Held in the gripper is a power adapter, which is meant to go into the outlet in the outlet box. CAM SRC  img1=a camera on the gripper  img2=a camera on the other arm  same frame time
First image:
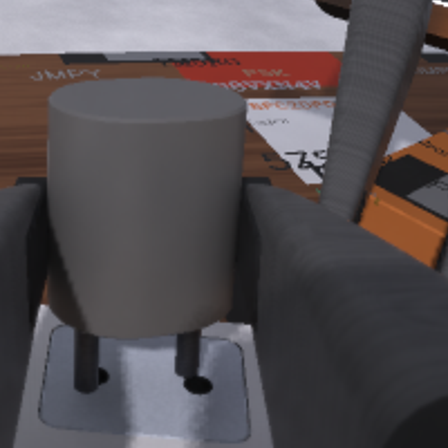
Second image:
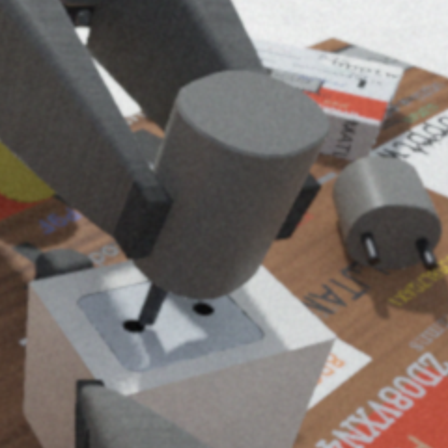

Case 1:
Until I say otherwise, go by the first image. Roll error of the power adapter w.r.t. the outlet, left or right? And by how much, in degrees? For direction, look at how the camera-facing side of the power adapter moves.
20.0° right
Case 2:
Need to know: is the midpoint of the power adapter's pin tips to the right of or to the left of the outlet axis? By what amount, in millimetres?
1.6 mm left
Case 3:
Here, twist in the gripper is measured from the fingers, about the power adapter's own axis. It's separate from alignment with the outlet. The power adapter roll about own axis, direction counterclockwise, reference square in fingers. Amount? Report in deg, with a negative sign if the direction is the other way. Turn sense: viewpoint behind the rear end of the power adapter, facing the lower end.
19.6
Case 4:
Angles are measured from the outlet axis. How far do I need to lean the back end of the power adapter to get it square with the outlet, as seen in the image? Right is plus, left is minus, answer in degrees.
4.6°
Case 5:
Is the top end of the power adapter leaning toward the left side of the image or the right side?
Left side
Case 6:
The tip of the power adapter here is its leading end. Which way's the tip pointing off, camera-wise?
Toward the camera.
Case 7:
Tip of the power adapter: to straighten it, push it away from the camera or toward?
Away
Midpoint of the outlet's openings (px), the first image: [146, 380]
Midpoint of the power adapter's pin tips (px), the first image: [137, 381]
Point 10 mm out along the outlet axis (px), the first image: [152, 337]
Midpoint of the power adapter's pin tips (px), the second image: [172, 305]
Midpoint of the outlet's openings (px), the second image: [169, 317]
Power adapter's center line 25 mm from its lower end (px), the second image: [207, 223]
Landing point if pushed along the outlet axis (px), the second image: [171, 310]
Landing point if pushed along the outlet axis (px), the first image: [136, 387]
